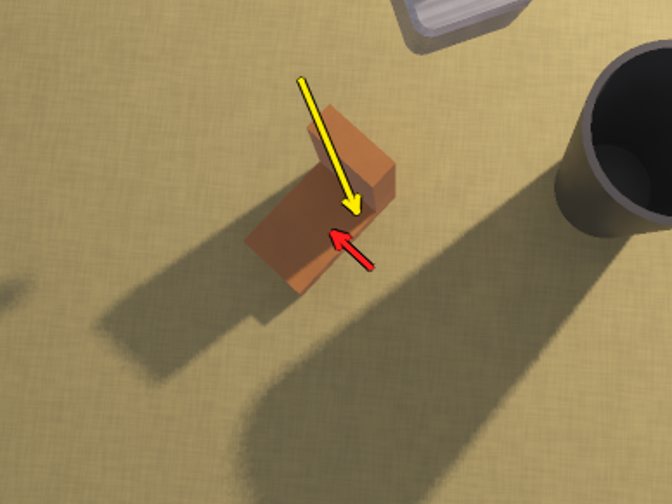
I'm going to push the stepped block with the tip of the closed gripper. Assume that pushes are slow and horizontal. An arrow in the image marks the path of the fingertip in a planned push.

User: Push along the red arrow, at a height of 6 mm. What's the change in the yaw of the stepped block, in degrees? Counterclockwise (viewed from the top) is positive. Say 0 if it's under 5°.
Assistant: -22
